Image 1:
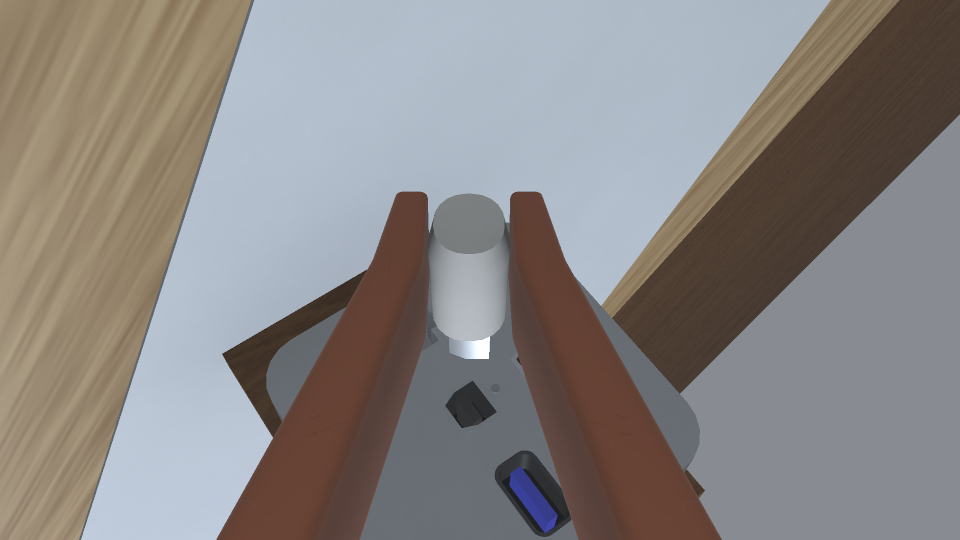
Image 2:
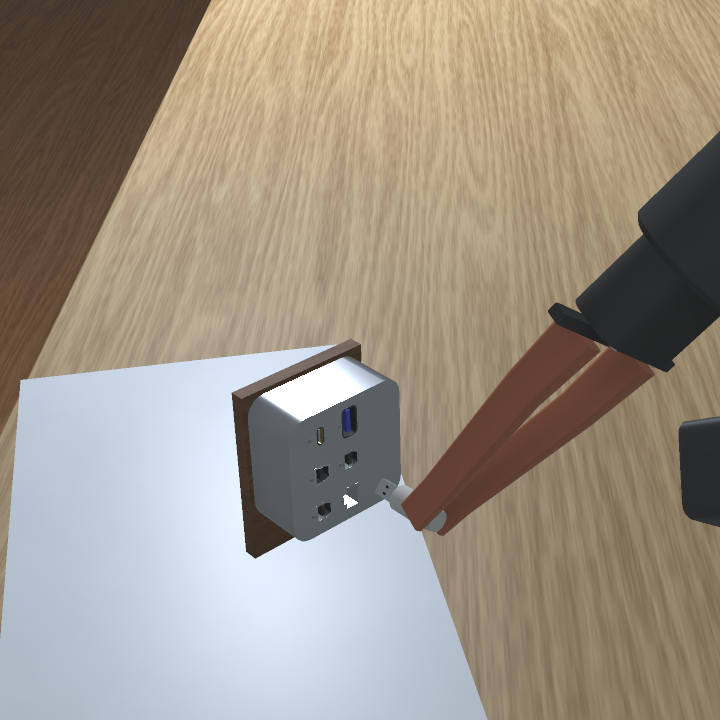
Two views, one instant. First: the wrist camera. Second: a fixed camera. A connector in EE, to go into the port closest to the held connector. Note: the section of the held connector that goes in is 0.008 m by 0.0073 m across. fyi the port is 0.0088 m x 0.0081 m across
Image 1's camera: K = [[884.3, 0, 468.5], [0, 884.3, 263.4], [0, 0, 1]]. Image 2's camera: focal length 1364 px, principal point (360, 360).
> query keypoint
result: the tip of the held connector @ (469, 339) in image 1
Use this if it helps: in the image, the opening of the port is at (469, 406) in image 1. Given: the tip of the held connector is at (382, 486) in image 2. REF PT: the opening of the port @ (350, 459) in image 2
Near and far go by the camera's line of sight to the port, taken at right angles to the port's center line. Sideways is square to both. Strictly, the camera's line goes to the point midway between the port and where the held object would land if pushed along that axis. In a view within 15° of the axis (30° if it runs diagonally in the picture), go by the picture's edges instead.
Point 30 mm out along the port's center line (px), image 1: (469, 342)
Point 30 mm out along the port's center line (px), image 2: (391, 484)
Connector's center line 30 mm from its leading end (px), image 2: (424, 513)
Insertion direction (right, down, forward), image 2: [-0.66, -0.36, 0.66]
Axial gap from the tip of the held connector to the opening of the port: 25.5 mm
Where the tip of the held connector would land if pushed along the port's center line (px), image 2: (348, 464)
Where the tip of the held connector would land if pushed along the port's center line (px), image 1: (469, 393)
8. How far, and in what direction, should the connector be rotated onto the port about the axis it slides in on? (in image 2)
35 degrees counterclockwise
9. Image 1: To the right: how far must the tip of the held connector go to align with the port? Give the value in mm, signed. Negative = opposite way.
0.0
